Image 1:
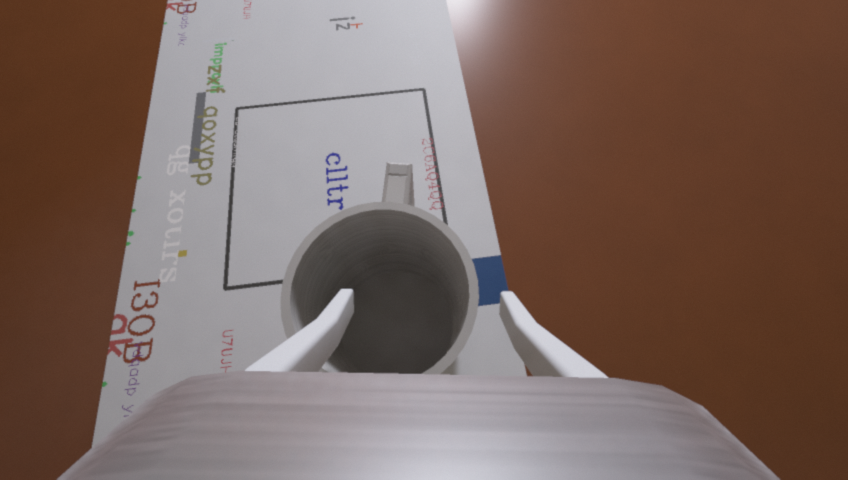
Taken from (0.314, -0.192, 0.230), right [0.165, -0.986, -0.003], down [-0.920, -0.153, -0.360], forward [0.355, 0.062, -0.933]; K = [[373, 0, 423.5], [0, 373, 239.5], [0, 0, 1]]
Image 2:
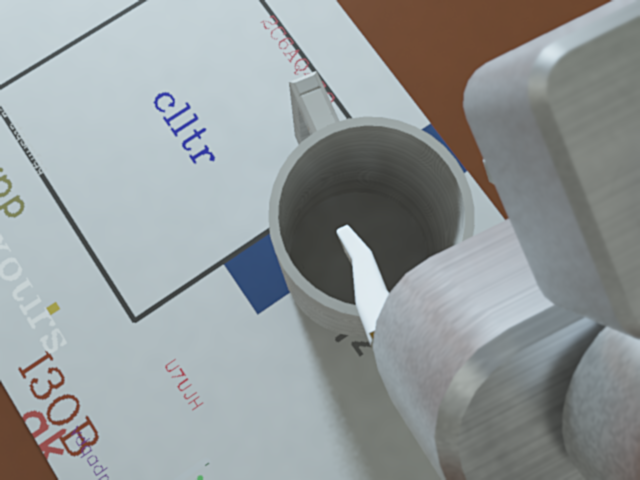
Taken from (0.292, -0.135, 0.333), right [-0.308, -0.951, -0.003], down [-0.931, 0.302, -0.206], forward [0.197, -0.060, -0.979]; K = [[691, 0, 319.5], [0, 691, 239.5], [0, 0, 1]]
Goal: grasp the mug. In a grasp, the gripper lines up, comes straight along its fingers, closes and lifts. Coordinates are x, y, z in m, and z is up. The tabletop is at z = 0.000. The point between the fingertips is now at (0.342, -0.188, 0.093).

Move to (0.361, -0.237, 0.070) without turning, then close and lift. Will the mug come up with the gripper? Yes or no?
No

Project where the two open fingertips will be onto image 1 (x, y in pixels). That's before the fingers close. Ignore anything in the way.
(481, 286) and (604, 289)

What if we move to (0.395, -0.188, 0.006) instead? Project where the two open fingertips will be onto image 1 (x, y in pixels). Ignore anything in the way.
(397, 248) and (482, 249)

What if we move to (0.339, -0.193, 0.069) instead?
(373, 321) and (500, 323)
